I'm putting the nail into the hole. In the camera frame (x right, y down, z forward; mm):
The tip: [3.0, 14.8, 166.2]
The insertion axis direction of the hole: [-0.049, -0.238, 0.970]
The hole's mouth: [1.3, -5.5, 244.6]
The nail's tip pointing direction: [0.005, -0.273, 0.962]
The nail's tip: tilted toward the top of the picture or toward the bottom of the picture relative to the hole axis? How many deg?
2 degrees up

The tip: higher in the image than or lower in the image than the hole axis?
lower

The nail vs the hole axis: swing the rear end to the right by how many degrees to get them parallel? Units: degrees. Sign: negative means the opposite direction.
3

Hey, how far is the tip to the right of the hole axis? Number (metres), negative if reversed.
-0.0022
